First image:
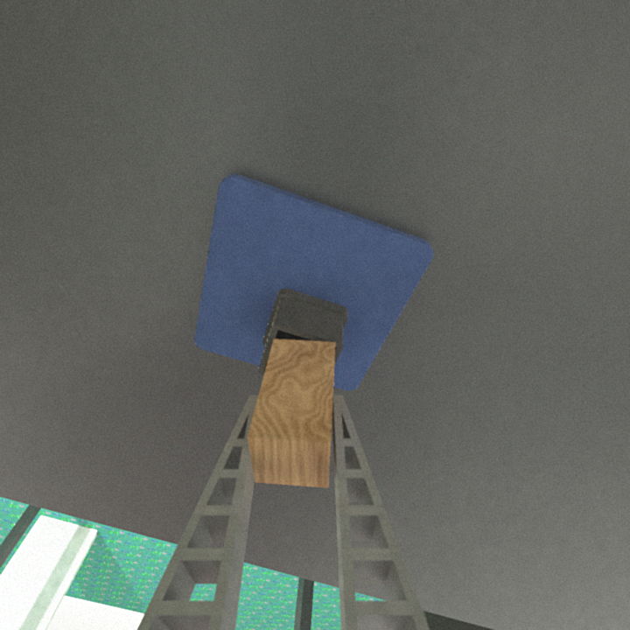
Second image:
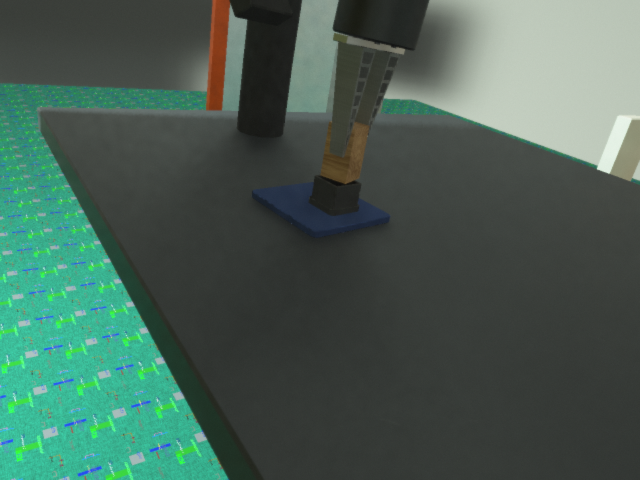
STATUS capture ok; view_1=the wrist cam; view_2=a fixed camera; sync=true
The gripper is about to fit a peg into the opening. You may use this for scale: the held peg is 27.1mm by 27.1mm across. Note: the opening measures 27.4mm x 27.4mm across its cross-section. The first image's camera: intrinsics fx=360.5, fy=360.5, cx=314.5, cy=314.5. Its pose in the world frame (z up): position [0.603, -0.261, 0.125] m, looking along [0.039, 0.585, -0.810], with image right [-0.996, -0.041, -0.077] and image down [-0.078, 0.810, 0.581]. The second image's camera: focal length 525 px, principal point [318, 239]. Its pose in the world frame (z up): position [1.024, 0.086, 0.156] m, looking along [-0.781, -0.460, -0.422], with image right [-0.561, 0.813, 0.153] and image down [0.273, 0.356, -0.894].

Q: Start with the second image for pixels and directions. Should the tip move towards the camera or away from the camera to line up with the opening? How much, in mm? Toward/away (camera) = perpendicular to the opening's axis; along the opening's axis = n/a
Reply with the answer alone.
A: 2.8 mm towards

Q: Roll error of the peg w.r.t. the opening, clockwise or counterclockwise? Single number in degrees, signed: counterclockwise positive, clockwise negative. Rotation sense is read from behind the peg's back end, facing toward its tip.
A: 18

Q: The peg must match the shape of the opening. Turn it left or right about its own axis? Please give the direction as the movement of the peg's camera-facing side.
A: left

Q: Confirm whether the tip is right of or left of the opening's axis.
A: right

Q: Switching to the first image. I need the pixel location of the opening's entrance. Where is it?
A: [298, 359]

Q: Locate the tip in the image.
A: [304, 363]

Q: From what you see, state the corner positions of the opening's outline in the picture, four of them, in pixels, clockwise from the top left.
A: [277, 329], [336, 347], [317, 386], [263, 371]

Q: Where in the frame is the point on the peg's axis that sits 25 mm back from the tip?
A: [298, 406]

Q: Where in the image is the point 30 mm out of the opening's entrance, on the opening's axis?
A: [290, 411]

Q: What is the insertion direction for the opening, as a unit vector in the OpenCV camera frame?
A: [0.08, -0.58, 0.81]

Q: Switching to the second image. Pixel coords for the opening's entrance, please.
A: [338, 179]

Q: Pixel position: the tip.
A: [340, 176]

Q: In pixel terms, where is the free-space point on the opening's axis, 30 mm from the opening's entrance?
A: [343, 148]

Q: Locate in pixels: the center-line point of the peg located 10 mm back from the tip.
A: [341, 166]

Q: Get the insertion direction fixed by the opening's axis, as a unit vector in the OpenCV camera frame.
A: [-0.15, 0.89, 0.42]

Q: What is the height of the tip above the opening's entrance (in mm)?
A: 2.3

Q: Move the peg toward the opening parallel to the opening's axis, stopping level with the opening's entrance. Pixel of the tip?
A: [339, 179]

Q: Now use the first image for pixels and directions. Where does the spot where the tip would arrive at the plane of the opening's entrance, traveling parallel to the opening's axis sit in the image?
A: [305, 360]
